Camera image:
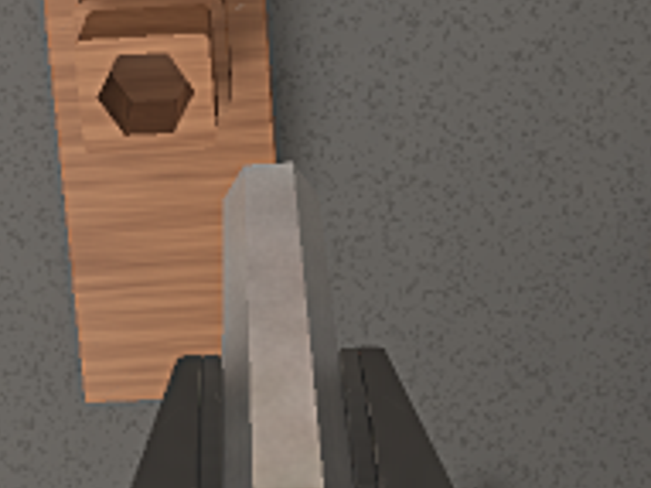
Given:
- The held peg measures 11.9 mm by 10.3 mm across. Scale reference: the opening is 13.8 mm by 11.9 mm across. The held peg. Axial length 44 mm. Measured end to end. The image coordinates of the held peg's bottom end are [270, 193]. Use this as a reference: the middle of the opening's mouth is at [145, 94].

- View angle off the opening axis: 25°

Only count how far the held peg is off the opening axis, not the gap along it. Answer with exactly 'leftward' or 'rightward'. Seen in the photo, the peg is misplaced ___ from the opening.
rightward

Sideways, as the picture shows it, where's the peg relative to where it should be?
Too far right
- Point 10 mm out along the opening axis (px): [139, 127]

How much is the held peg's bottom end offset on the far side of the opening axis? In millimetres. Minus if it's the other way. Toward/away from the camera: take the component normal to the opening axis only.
4.4

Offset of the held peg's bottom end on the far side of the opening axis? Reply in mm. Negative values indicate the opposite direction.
4.4
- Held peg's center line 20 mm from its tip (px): [278, 321]
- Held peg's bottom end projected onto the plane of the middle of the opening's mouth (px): [266, 130]
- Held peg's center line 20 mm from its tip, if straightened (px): [277, 293]
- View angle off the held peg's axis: 40°

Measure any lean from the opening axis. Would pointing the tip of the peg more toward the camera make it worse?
Yes

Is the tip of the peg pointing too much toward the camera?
Yes
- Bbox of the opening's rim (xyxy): [99, 52, 192, 135]
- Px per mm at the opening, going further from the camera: 6.7
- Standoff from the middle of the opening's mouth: 16.9 mm
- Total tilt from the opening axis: 10°
